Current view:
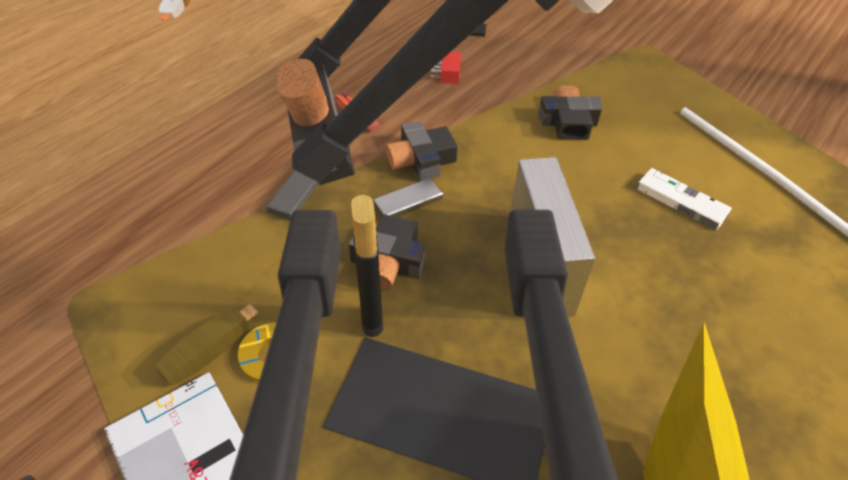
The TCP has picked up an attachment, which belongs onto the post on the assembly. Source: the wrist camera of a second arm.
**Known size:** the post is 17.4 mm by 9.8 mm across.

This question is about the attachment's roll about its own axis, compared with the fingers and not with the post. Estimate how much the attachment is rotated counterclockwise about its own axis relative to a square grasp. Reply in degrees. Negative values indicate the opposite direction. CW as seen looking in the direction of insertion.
4
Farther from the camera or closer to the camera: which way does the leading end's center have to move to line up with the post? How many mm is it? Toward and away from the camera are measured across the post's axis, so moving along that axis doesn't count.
0 mm
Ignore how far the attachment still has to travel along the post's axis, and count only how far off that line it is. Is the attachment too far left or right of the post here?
left
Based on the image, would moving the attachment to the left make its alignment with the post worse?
Yes
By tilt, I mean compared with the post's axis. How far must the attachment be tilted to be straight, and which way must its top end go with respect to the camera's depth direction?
6 degrees, top end away from the camera
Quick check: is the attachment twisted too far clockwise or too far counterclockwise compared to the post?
counterclockwise
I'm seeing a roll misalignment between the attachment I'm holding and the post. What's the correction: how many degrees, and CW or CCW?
5° CW
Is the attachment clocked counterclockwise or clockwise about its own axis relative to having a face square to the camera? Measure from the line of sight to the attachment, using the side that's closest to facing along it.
clockwise
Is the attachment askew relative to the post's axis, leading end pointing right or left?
right
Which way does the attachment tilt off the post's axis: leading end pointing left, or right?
right
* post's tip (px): (362, 208)
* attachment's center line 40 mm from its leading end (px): (300, 87)
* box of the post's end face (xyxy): [351, 195, 374, 223]
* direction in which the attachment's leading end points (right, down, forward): [0.17, 0.54, 0.82]
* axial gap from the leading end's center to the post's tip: 31 mm
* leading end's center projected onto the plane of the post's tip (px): (339, 211)
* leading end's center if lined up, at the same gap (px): (358, 157)
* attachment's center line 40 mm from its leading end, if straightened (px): (322, 76)
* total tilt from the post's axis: 13°
